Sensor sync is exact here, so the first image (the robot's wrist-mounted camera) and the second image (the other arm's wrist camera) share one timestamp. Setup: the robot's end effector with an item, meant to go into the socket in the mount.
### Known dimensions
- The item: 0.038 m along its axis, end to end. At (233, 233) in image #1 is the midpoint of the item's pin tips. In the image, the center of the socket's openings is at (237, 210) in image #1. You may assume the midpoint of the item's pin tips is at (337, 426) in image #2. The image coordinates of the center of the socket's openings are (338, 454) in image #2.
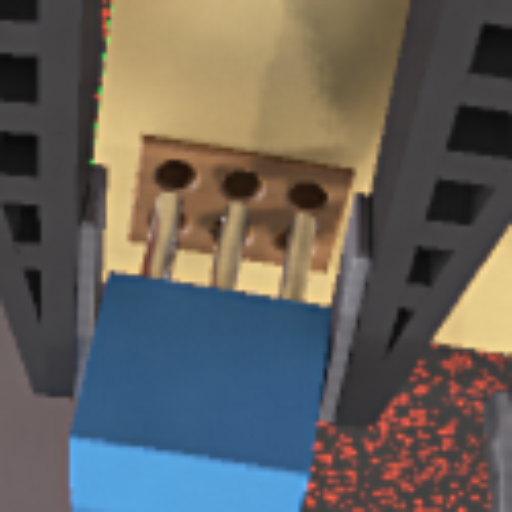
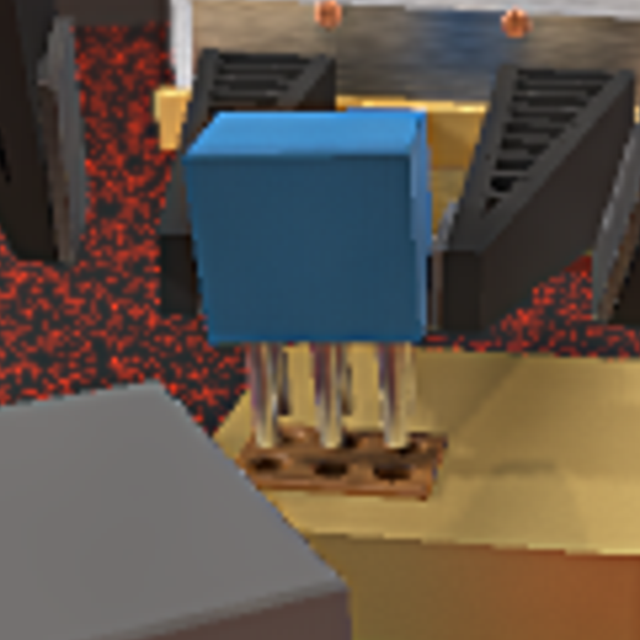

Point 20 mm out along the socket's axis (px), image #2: (334, 304)
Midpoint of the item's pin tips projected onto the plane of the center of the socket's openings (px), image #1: (236, 211)
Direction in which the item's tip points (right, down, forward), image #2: [0.04, 0.87, 0.50]
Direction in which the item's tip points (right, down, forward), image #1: [0.10, -0.88, 0.46]
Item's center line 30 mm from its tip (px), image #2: (314, 197)

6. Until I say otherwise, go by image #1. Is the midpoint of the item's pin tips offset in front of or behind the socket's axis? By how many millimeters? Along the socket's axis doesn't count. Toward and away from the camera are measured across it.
Behind, 0.1 mm

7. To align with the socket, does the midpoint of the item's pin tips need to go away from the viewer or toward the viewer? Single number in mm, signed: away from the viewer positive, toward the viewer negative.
-0.1

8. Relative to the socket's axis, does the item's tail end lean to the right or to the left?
Left
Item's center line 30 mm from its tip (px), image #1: (195, 438)
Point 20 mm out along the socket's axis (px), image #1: (222, 331)
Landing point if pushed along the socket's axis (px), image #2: (338, 454)

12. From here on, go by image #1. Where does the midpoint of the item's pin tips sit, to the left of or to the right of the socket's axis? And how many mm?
0.0 mm

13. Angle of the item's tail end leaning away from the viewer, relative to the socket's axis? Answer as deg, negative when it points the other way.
5

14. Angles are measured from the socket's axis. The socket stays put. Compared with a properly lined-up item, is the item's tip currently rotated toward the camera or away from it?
The tip is rotated 5° toward the camera.
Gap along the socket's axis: 3.9 mm

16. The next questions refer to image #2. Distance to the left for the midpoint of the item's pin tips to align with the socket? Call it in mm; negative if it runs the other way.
-0.1
